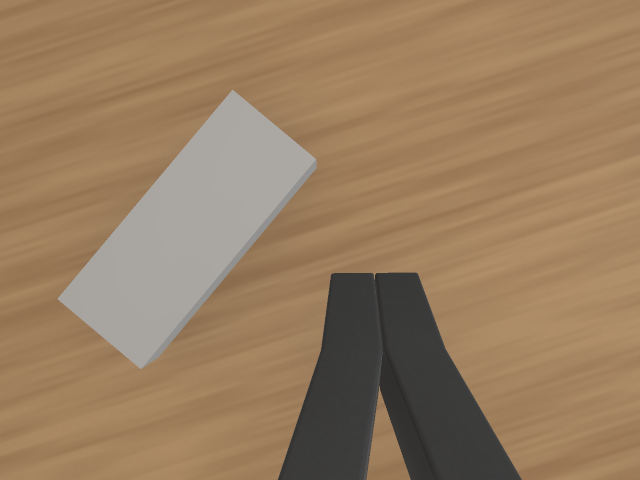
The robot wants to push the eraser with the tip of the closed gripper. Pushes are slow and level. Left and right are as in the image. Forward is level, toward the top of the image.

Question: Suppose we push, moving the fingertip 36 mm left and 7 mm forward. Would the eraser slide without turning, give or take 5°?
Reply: No.

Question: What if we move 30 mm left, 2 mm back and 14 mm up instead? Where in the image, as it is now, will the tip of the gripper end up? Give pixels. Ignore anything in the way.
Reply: (209, 316)
